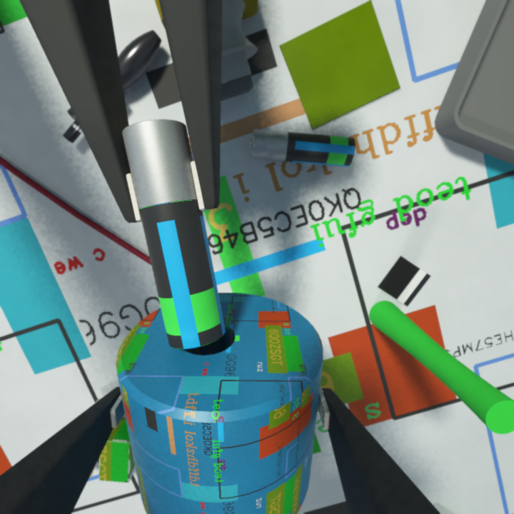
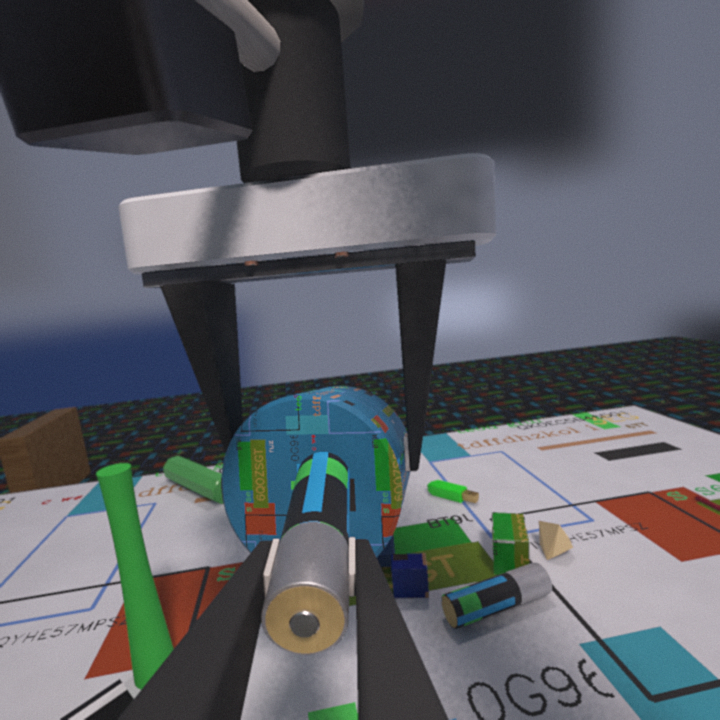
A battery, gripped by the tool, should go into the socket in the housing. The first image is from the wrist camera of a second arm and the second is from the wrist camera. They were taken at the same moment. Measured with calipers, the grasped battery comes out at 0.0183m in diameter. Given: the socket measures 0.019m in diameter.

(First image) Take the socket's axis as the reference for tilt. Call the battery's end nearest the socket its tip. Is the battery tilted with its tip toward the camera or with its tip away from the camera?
It's tilted 15° with its tip toward the camera.
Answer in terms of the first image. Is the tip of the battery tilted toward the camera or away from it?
toward
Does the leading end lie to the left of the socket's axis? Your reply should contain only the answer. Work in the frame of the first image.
yes
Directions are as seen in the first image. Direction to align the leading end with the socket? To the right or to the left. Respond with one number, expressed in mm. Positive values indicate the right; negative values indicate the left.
3.2
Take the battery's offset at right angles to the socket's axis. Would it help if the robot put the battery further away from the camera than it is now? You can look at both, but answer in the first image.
Yes
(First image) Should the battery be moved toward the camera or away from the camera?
away from the camera
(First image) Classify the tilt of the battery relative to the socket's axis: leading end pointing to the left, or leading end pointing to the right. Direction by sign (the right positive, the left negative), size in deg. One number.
7
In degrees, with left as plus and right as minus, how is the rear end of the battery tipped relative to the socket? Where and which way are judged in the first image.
+7°
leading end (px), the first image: [197, 337]
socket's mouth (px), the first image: [207, 337]
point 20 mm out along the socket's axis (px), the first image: [204, 284]
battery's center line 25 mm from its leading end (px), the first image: [182, 262]
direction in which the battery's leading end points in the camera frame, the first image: [0.17, 0.97, 0.15]
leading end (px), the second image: [323, 475]
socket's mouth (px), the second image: [320, 486]
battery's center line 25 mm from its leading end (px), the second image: [318, 515]
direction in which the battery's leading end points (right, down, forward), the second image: [-0.01, -0.24, 0.97]
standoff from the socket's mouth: 3.2 mm
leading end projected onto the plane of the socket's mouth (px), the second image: [325, 473]
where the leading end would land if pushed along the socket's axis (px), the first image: [198, 345]
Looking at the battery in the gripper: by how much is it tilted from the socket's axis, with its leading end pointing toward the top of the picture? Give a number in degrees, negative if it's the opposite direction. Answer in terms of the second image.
13
